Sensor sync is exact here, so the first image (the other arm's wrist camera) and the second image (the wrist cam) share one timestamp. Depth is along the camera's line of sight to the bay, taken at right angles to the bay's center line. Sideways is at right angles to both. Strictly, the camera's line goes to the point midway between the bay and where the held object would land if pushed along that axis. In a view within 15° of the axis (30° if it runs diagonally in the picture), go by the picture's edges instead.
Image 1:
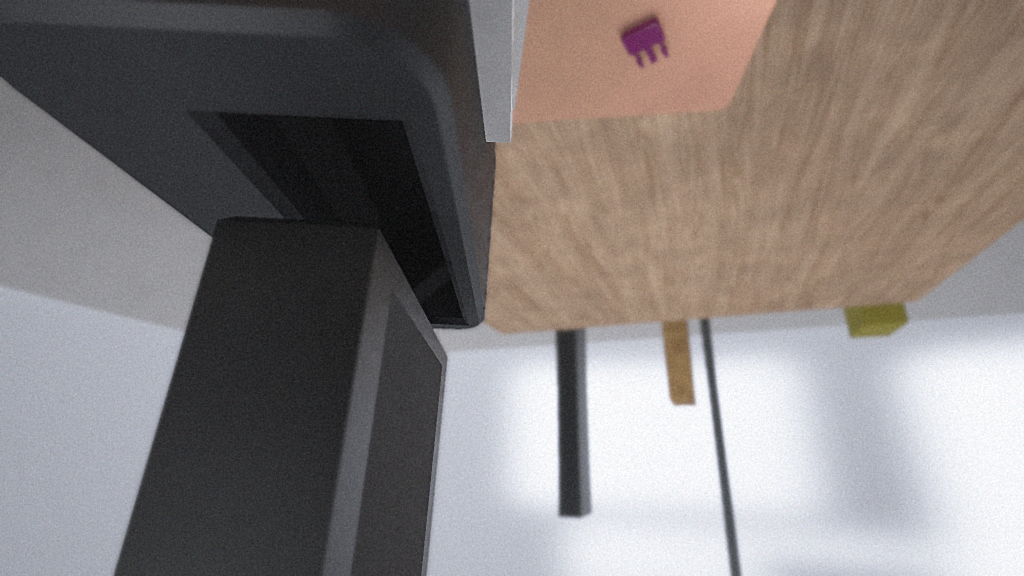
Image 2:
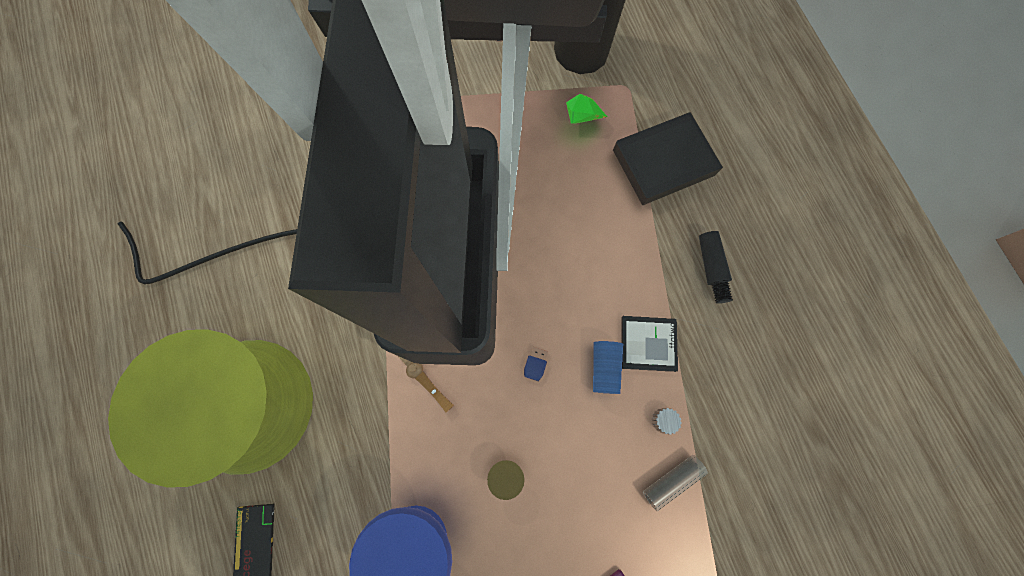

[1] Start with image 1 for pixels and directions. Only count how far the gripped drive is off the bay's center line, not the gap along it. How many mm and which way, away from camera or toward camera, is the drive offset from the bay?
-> 8.3 mm away from the camera.
